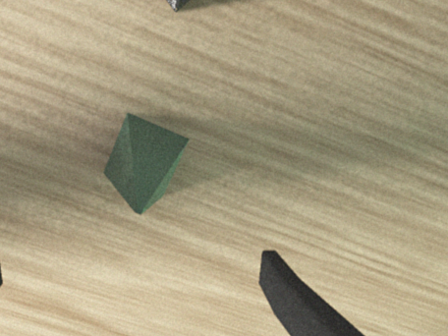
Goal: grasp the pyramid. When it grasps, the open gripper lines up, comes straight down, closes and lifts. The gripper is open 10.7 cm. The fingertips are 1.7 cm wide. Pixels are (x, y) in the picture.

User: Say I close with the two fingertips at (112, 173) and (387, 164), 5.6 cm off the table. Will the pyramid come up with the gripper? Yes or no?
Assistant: No
